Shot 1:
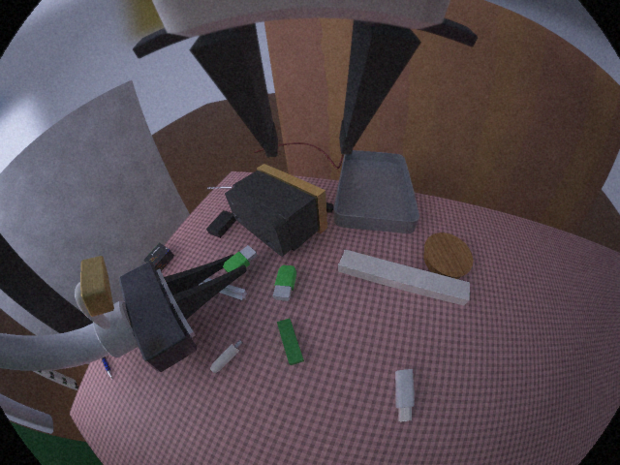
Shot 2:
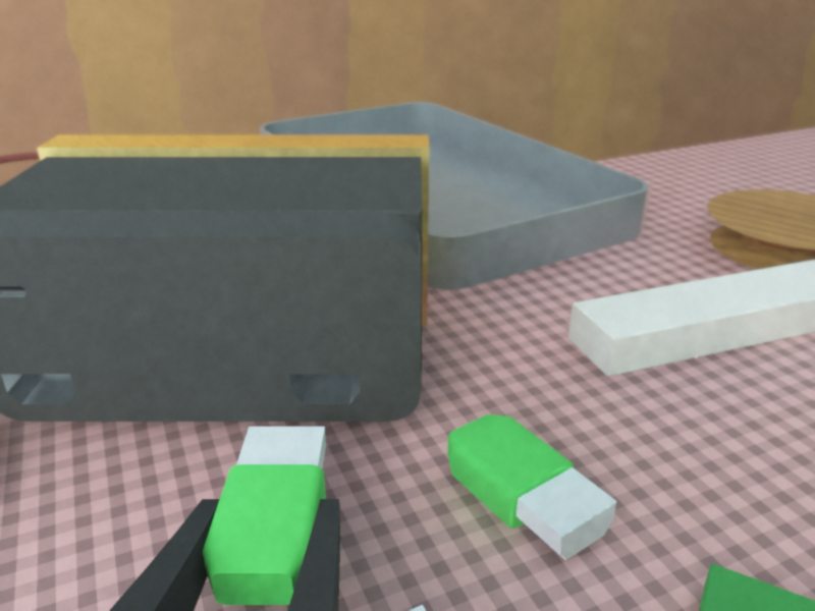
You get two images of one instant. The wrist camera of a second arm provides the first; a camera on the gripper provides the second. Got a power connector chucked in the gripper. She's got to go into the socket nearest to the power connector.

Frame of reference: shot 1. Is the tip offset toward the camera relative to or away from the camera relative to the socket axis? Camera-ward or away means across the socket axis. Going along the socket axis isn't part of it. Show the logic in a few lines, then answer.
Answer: Shot 1: tip at (253, 250), socket at (269, 243)
Shot 2: tip at (288, 441), socket at (325, 389)
Let g be the gap along the axis, d the offset away from shot 1's camera, and s the offset downward in shot 1
s ≈ -5.6 mm
In shot 1 it looks 24.3 mm out along the axis: 0.95 g + 0.3 d = 24.3
In shot 2 it looks 15.1 mm out along the axis: 0.59 g + 0.7 d + 0.39 s = 15.1
Solving: g = 24.2 mm, d = 4.3 mm
Answer: away
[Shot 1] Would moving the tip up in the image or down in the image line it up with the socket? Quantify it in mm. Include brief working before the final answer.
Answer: Tip at (253, 250), socket at (269, 243)
Gap along the axis ≈ 24.1 mm
Pushed straight in, it lands at (266, 240)
Its miss has a component of 4.0 px up in the image
Scale that way ≈ 0.72 px/mm
Offset = 4.0 / 0.72 = 5.6 mm
Answer: down, 5.6 mm
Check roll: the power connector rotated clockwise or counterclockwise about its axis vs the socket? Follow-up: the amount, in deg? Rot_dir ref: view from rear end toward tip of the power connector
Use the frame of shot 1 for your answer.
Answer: 0°
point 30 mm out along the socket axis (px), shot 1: (252, 256)
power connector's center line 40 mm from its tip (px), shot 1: (230, 268)
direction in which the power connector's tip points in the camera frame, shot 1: [0.68, -0.57, 0.46]
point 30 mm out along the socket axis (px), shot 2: (312, 458)
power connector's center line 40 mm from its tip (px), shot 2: (259, 564)
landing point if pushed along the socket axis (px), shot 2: (301, 387)
